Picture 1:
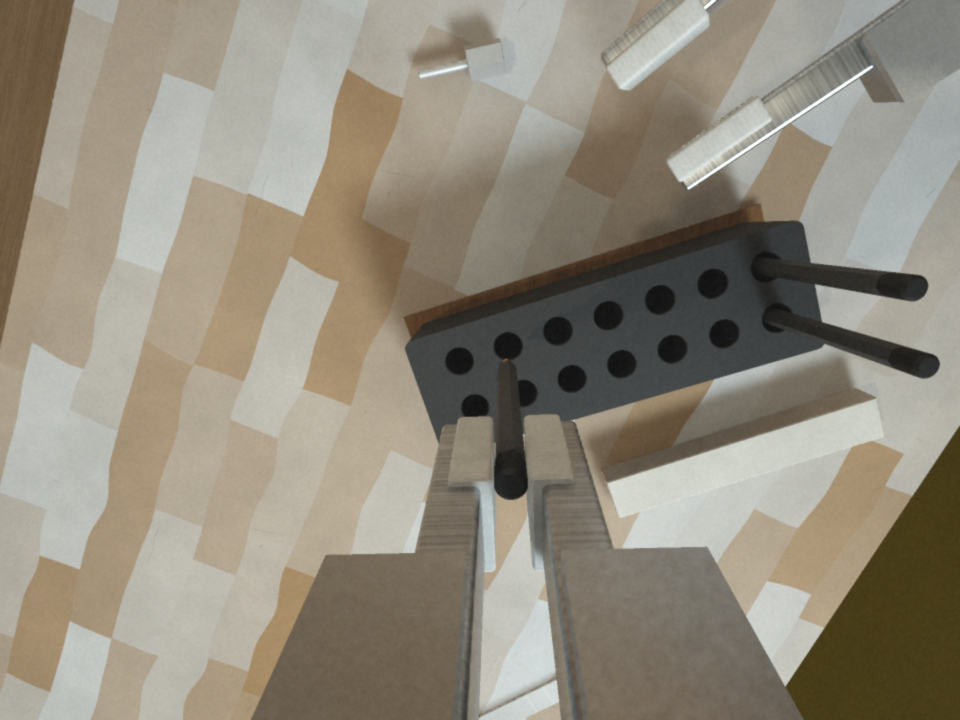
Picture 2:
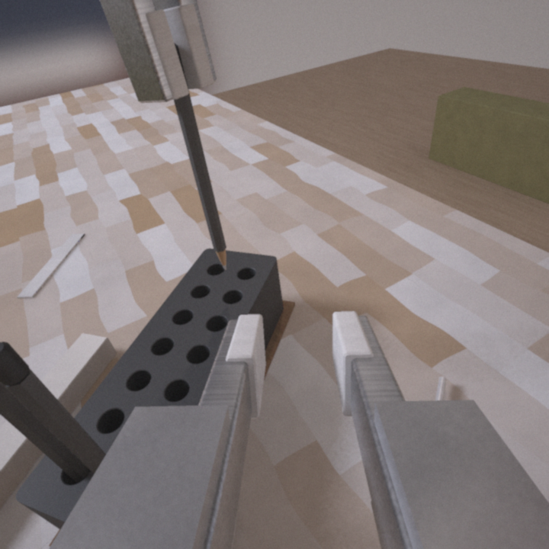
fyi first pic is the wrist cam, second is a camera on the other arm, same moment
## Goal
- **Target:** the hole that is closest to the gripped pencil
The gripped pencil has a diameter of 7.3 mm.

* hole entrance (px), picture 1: (507, 346)
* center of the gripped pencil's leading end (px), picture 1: (506, 359)
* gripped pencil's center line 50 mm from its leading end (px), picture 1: (507, 394)
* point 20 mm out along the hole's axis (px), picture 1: (508, 356)
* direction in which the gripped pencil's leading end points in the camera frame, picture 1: [0.04, -0.23, 0.97]
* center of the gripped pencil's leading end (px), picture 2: (225, 269)
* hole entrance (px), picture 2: (232, 296)
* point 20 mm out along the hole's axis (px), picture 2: (226, 272)
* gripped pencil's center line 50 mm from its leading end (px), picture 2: (206, 193)
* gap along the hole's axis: 20.9 mm
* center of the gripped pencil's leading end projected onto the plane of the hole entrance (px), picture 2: (232, 295)
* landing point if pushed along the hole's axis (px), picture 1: (506, 348)
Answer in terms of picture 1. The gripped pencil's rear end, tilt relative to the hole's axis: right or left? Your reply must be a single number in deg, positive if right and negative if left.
0.0
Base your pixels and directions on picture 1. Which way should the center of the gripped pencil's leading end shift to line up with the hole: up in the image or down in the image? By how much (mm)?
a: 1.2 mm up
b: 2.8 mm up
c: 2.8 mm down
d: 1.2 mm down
a
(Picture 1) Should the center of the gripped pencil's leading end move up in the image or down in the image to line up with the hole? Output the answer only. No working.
up
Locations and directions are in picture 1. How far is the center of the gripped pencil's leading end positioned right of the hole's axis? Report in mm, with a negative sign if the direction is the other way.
-0.8
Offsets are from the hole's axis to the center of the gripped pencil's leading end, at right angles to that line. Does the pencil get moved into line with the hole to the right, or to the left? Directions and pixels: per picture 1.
right
